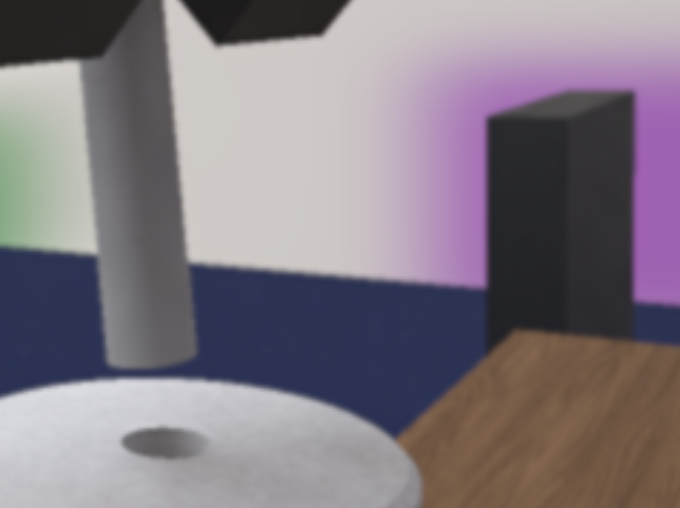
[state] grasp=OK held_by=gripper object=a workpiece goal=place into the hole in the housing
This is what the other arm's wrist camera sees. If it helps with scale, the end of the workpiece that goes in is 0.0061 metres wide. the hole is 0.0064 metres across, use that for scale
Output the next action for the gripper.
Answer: Swing the workpiece's back end 7° right and 2° to the near side, pivoting on its tip. Shift the workpiece 1 mm right and 1 mm to the far side. Then guide it straight in.

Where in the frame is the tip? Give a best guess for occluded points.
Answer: [152, 356]

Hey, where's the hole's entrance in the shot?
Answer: [166, 442]

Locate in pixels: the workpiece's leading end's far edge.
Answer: [153, 346]

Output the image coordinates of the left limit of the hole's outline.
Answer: [120, 441]

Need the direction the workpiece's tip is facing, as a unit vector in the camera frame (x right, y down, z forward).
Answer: [0.09, 0.99, 0.05]

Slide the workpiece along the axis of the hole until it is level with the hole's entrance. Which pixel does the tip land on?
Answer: [149, 447]

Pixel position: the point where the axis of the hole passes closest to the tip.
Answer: [169, 352]
